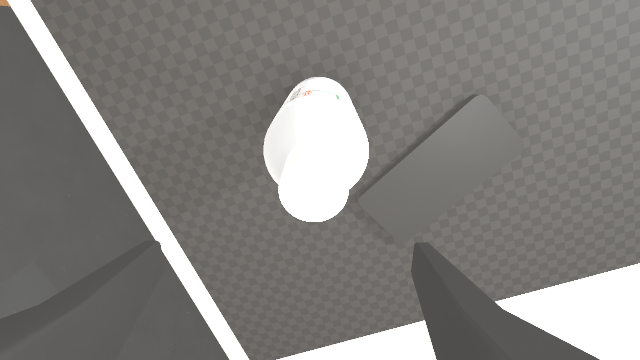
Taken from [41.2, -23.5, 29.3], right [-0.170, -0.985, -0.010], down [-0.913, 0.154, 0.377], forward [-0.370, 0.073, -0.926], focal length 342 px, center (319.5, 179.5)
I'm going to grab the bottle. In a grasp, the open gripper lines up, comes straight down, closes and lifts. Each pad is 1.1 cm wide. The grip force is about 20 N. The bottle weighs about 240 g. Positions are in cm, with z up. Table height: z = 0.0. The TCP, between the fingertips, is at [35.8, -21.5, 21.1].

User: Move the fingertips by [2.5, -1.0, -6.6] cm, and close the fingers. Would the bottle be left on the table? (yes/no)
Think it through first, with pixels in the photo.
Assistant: Open fingertips: [230, 115] and [393, 116]
Their height above the table: 14.5 cm
Way in: clear.
Between the pads: nothing. They close 0.6 cm to the side of it.
Answer: yes
